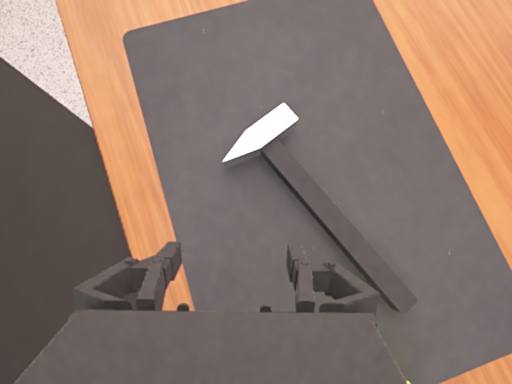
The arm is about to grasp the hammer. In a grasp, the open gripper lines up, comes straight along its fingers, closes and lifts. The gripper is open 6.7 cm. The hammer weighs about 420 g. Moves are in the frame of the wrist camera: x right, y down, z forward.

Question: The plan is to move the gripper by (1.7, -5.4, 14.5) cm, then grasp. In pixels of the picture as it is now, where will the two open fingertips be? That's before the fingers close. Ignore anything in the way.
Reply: (230, 179) and (286, 180)

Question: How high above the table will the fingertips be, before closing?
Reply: -1.0 cm

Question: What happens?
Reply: A finger hits the hammer on the way in.

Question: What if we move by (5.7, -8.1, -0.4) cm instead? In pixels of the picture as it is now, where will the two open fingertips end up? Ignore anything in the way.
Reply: (271, 124) and (378, 126)

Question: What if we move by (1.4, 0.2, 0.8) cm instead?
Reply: (205, 252) and (305, 254)

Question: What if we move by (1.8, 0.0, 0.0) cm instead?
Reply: (210, 252) and (314, 254)

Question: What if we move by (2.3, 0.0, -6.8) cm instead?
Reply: (191, 294) and (367, 296)
